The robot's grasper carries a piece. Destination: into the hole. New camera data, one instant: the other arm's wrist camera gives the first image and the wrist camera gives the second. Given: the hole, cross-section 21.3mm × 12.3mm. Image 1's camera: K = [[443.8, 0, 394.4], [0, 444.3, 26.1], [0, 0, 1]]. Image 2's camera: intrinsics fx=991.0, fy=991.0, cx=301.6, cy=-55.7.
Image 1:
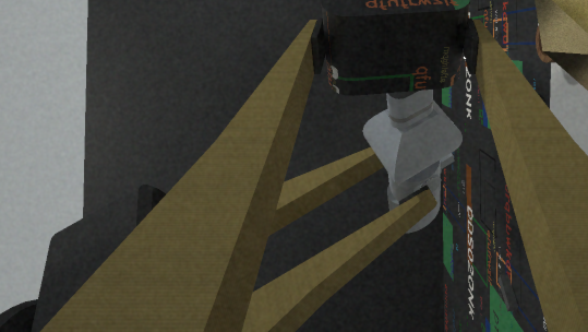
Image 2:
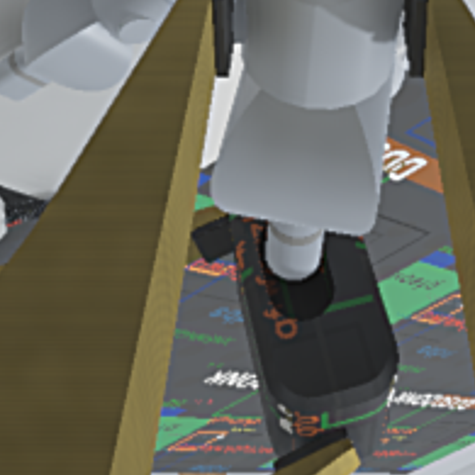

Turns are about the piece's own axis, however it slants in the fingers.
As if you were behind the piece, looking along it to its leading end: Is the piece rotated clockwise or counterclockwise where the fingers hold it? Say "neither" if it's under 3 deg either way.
clockwise

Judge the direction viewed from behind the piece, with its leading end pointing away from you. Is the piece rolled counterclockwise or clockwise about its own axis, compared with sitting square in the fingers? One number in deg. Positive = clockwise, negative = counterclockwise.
9

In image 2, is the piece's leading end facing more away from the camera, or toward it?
away

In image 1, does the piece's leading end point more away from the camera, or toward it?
toward
